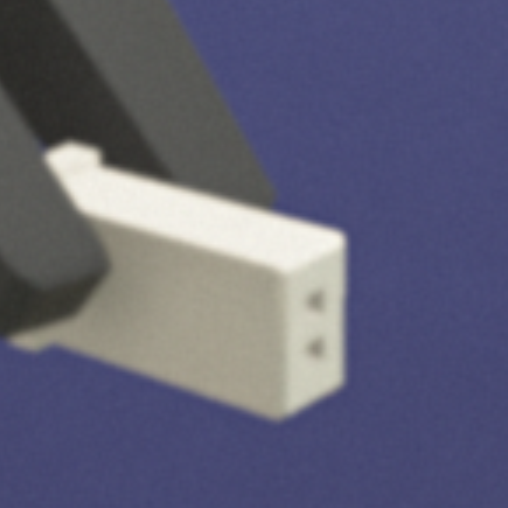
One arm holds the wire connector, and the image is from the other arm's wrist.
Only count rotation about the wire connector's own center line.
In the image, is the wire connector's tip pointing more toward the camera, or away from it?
Toward
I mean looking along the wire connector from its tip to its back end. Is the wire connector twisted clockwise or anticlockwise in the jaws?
Anticlockwise
